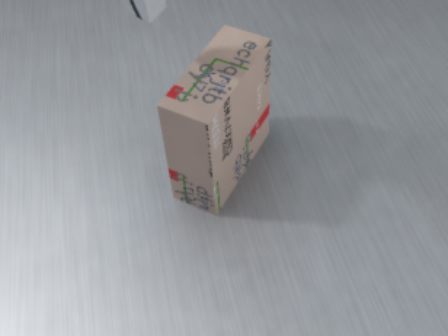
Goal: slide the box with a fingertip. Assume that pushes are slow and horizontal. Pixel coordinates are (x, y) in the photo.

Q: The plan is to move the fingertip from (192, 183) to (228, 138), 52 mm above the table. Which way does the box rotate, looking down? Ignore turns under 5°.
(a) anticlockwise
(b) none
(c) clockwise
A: a

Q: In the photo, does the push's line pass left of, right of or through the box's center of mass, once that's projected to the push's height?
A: Right of it

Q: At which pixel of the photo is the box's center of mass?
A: (220, 121)

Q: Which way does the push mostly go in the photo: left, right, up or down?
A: up
